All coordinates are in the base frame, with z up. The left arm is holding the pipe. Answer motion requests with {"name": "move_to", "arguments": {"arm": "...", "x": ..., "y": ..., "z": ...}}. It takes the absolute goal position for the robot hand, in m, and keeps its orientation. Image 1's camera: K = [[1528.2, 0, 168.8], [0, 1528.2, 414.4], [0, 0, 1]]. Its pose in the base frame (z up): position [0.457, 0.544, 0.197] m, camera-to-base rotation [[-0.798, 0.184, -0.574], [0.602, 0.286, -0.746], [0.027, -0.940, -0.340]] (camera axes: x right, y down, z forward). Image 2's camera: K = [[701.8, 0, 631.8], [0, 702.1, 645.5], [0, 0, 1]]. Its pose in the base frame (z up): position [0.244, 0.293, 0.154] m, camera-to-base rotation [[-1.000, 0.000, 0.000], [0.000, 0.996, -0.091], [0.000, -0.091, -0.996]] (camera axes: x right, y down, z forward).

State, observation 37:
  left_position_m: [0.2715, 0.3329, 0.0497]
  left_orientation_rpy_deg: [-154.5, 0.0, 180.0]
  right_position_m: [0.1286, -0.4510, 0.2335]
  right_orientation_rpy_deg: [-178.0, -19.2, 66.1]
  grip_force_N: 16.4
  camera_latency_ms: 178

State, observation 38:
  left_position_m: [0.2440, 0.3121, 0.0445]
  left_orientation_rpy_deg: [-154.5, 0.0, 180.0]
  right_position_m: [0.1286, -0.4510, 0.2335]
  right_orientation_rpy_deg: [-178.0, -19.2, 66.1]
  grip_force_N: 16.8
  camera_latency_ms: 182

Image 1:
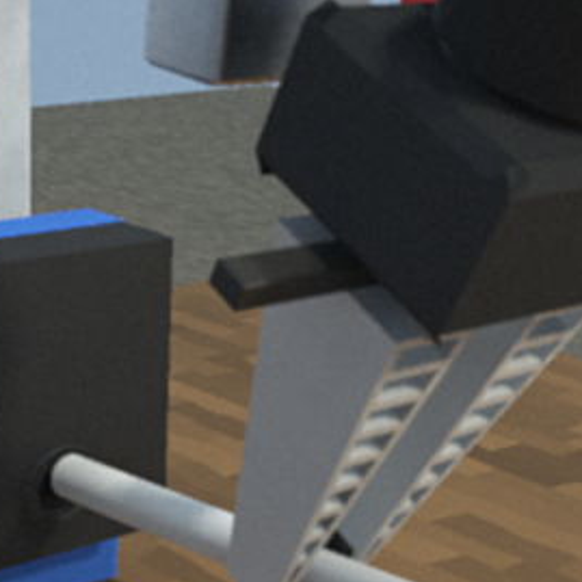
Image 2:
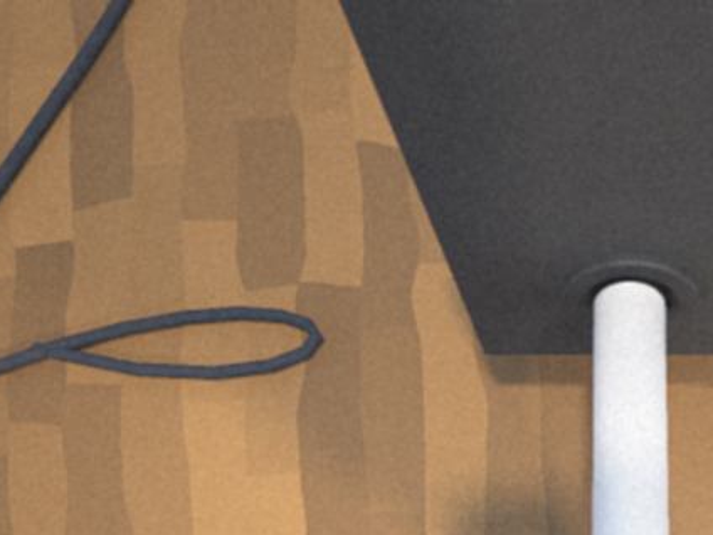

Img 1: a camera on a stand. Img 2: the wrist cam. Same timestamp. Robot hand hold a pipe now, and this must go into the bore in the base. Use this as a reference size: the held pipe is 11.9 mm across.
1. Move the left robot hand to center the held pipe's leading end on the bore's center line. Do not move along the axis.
{"name": "move_to", "arguments": {"arm": "left", "x": 0.2439, "y": 0.3121, "z": 0.0396}}
